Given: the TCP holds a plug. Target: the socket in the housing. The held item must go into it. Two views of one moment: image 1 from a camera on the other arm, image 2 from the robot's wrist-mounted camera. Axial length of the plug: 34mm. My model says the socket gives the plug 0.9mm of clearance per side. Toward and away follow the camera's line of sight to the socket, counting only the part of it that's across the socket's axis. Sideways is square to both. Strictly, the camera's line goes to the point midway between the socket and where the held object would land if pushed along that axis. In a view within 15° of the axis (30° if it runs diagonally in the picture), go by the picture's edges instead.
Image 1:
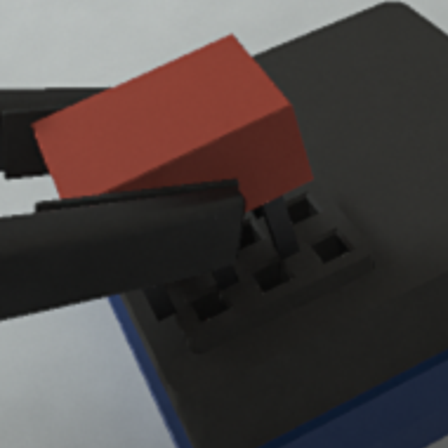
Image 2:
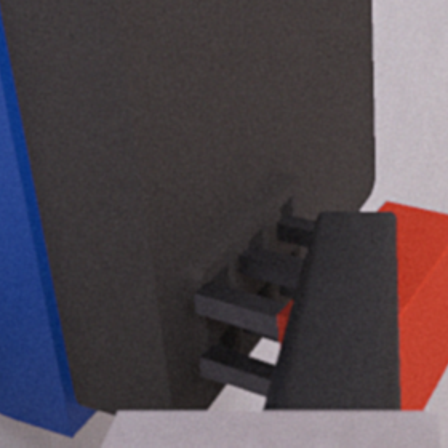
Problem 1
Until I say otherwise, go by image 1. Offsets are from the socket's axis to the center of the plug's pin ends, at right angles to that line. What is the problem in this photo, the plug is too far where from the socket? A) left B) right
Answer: A
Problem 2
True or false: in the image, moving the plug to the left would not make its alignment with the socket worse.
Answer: False
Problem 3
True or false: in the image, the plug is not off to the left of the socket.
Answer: False
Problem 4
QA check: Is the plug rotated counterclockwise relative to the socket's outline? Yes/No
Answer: No
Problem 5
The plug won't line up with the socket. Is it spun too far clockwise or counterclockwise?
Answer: It's spun 2° too far clockwise.
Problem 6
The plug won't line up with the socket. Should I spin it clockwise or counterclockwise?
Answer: Spin it 2° counterclockwise.
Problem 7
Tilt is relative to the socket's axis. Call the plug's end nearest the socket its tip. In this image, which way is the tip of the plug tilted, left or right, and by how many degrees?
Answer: Right, 4 degrees
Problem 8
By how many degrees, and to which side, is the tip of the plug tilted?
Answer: 4° to the right
